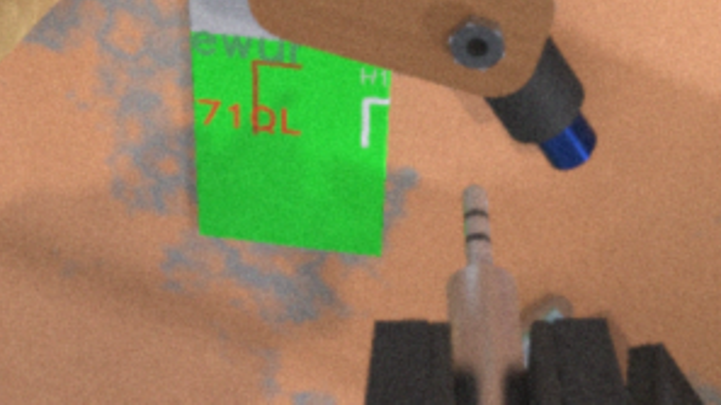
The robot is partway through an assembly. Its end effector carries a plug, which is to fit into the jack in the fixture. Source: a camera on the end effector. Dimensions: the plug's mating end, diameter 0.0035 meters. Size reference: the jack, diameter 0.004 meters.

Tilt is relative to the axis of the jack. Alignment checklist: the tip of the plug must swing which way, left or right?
right
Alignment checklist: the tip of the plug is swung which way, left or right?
left
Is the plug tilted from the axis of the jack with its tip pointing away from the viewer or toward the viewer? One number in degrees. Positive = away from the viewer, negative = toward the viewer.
-6
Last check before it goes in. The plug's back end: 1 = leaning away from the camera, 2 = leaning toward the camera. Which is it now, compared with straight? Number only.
1
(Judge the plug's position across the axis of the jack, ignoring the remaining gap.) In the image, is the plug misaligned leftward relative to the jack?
No
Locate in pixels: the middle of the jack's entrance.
[477, 47]
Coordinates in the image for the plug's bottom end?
[474, 190]
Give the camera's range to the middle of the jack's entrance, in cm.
17.3 cm
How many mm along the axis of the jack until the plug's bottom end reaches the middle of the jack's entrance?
30.3 mm
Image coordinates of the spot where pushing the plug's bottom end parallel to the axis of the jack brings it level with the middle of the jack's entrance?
[481, 49]
